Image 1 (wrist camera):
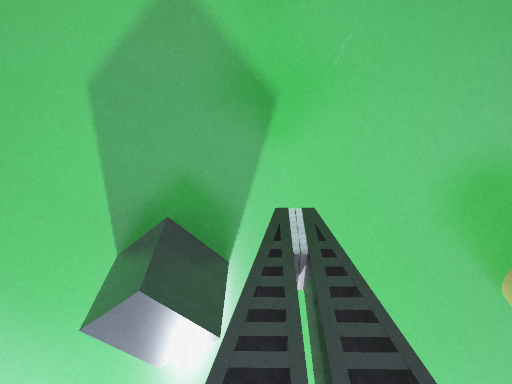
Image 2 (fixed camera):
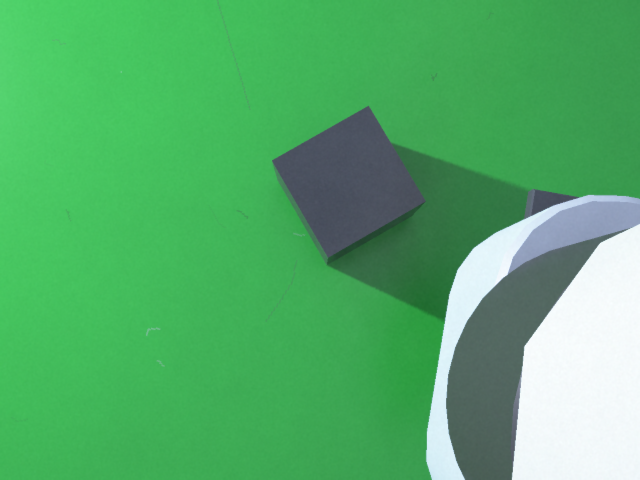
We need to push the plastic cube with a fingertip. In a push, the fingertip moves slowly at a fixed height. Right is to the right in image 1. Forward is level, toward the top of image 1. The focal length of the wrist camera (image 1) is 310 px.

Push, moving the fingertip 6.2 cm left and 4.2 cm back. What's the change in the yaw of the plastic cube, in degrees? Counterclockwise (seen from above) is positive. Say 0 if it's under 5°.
30
